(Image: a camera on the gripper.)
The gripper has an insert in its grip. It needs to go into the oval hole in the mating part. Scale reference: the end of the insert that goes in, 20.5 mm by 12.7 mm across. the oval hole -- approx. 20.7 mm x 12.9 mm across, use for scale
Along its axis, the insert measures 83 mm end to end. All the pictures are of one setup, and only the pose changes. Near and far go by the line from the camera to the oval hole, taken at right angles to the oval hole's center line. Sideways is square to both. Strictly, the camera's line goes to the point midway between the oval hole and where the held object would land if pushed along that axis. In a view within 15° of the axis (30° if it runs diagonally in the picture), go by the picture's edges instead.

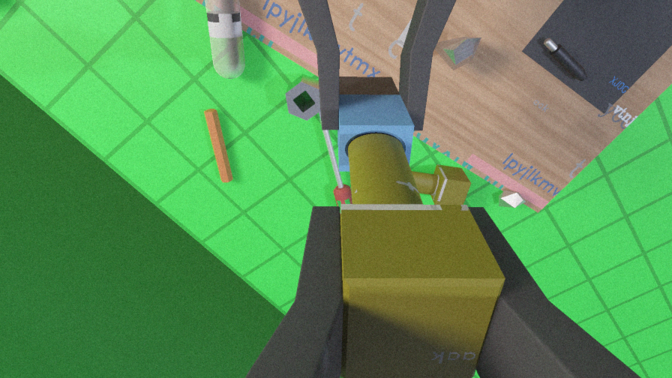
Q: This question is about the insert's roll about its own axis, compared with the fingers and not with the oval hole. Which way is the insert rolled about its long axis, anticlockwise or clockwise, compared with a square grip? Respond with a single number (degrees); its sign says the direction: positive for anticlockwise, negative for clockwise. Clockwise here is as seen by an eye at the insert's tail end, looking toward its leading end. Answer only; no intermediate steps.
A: 0.0
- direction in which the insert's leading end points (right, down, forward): [-0.01, -0.52, 0.85]

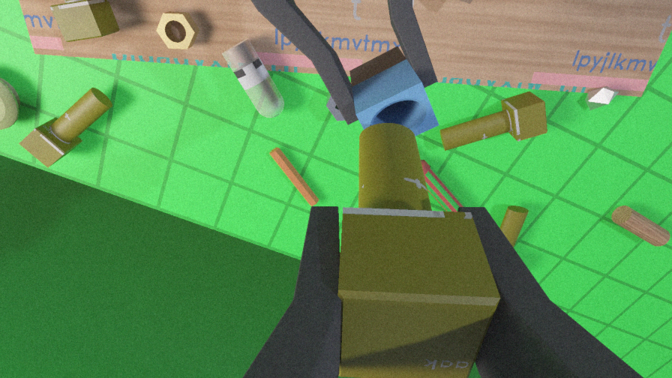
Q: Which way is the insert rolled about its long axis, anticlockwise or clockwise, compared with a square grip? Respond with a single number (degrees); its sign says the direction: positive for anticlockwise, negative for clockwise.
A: 0.2
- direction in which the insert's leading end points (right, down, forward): [0.05, -0.59, 0.80]

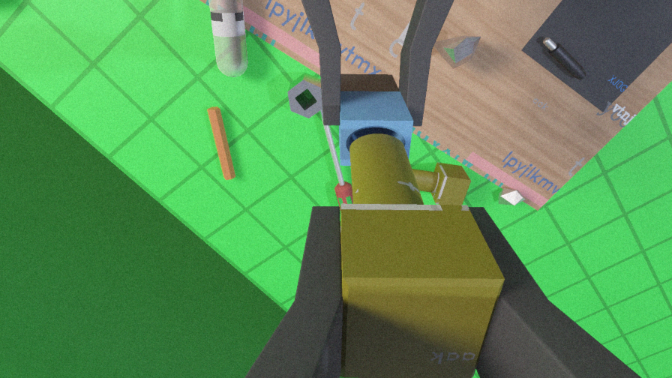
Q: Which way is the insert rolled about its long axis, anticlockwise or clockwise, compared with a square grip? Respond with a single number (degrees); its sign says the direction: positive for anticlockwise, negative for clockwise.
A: 0.0
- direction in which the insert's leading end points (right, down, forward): [0.00, -0.52, 0.85]

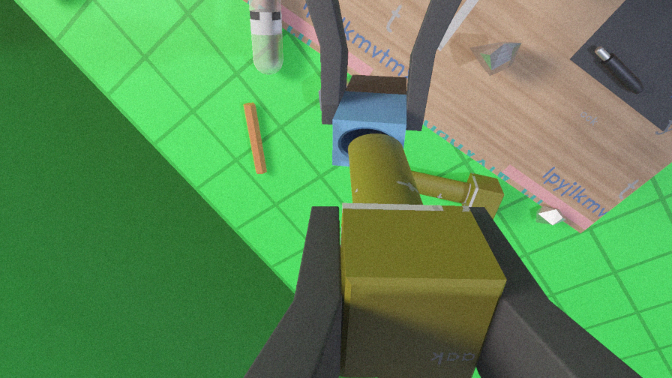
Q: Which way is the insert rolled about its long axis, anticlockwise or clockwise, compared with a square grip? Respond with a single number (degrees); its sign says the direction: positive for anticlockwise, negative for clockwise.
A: -1.3
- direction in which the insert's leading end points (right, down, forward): [-0.01, -0.52, 0.85]
